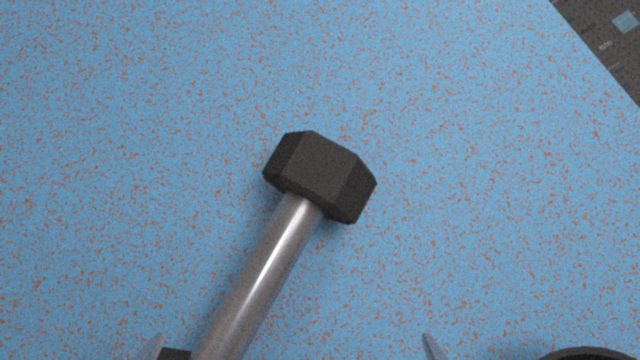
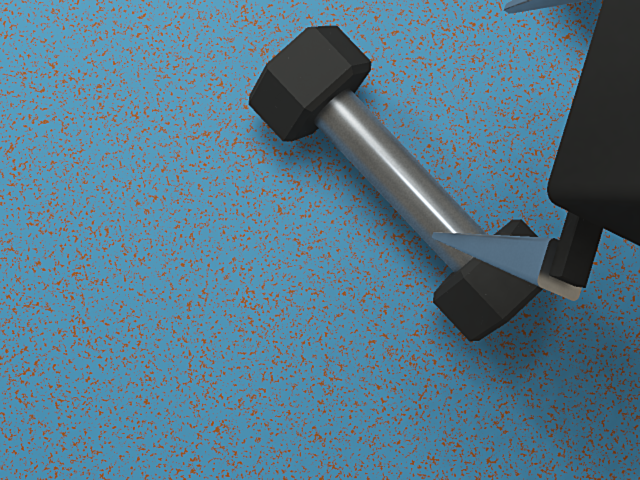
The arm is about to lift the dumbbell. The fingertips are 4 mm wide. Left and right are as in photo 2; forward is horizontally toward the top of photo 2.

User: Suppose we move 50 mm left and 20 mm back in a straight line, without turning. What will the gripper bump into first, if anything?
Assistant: Nothing
